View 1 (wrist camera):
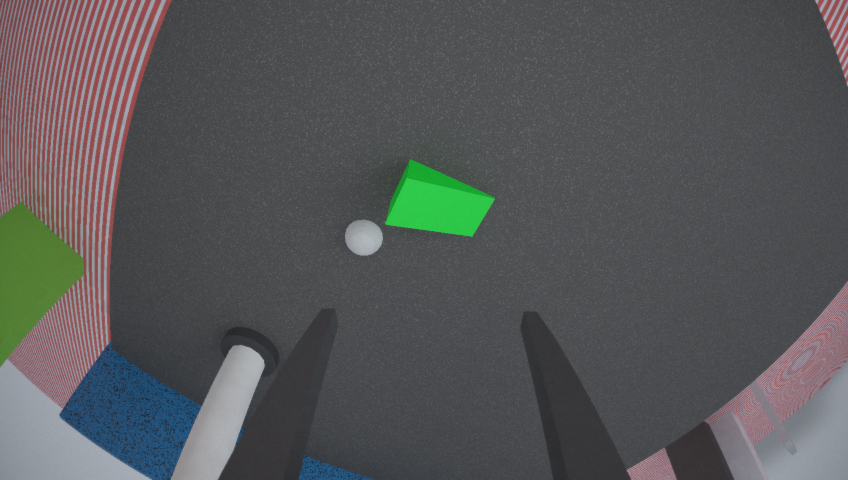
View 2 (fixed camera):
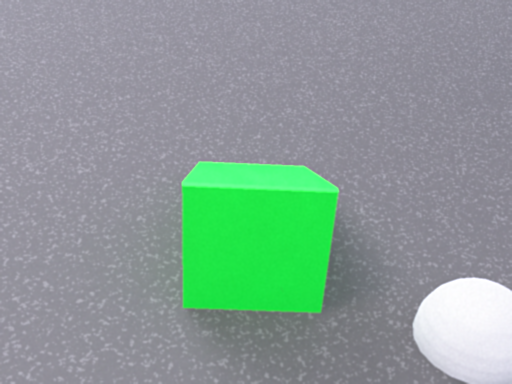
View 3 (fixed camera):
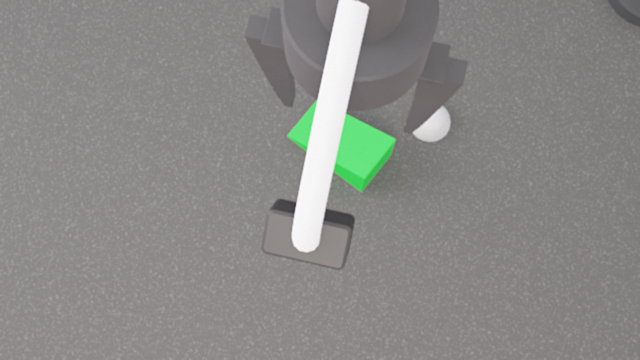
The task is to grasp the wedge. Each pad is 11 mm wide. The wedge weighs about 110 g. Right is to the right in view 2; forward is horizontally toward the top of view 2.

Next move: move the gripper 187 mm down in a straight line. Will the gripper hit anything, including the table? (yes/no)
no
